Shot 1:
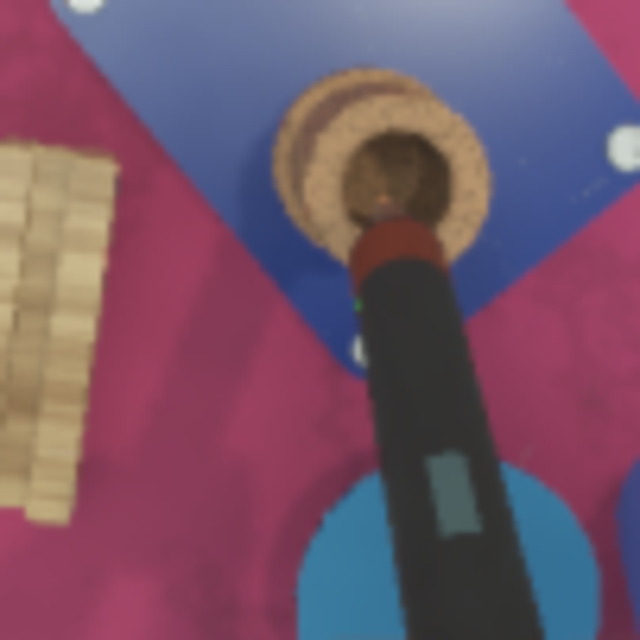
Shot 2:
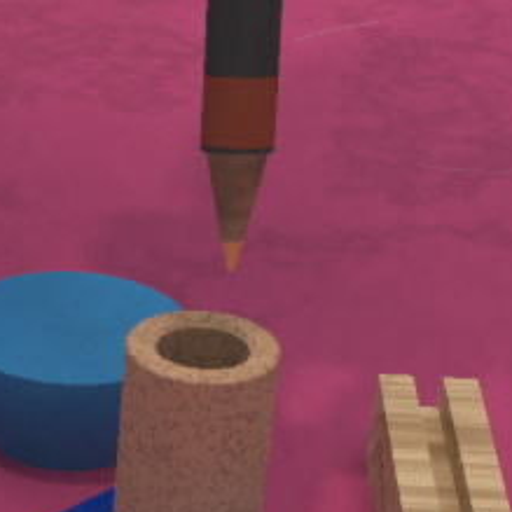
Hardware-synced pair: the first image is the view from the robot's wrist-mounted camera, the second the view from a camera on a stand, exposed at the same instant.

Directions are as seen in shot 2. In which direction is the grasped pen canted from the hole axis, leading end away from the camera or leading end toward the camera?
toward
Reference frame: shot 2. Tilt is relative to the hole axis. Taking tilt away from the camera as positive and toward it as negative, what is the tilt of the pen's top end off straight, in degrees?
+18°
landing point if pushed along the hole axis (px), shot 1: [374, 189]
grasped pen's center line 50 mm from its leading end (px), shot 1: [428, 410]
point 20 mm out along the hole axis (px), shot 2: [215, 219]
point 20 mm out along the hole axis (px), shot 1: [418, 203]
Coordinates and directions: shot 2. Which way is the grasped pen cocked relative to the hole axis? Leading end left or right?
right
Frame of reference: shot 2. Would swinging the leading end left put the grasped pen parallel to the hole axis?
yes
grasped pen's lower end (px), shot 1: [384, 198]
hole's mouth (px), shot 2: [203, 344]
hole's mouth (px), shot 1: [398, 187]
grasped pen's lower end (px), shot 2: [230, 270]
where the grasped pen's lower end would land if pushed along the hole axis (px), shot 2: [223, 343]
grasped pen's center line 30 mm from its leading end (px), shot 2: [241, 56]
